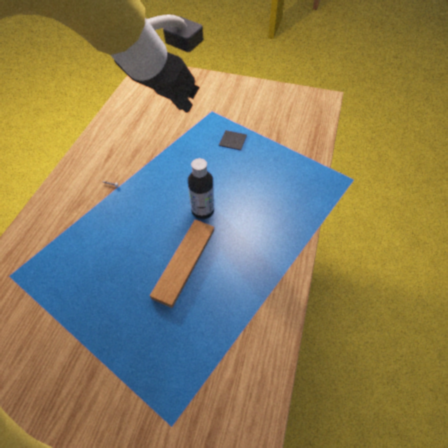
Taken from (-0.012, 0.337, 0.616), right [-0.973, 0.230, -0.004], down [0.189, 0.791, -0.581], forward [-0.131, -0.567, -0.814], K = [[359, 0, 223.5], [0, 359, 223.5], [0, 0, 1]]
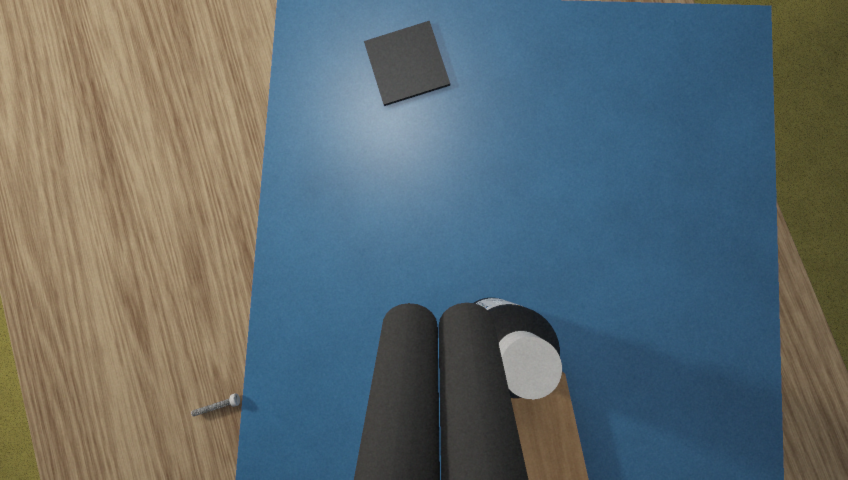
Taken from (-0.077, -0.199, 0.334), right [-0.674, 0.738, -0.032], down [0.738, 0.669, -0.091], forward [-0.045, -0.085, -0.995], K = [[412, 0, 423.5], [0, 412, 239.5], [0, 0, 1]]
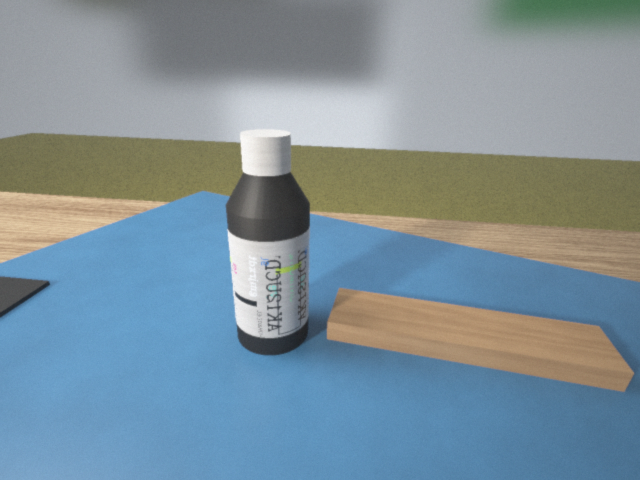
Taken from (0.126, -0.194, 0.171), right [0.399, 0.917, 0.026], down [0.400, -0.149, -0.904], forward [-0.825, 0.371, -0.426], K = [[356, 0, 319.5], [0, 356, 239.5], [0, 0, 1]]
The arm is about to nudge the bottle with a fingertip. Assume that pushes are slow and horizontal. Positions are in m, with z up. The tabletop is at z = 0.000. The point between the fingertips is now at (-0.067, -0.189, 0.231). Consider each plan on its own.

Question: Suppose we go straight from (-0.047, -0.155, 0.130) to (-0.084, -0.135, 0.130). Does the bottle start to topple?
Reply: Yes.

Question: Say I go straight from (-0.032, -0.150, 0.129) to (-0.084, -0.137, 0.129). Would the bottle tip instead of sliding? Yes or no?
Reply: Yes
